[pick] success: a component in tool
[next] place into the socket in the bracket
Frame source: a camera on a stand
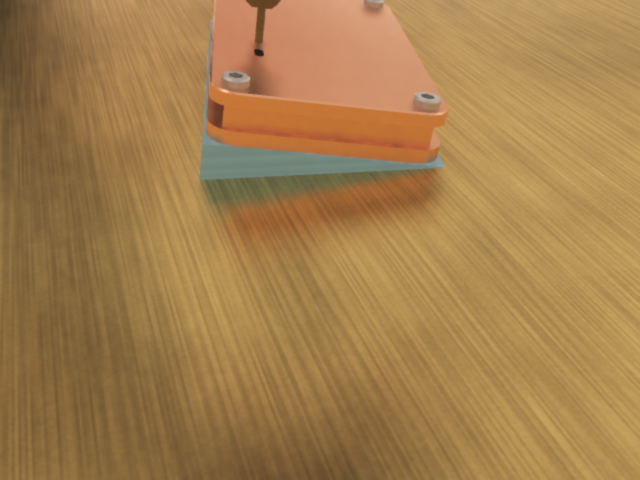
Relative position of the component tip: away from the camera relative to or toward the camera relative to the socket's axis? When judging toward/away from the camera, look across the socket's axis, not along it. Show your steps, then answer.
Tip at [259, 40], socket at [259, 52]
Gap along the axis ≈ 0.2 mm
Pushed straight in, it lands at [258, 41]
Its miss has a component of 11.4 px away from the camera
Scale that way ≈ 1.28 px/mm
Offset = 11.4 / 1.28 = 8.9 mm
Answer: away
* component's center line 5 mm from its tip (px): [260, 20]
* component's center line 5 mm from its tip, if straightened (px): [261, 21]
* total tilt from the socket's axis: 2°
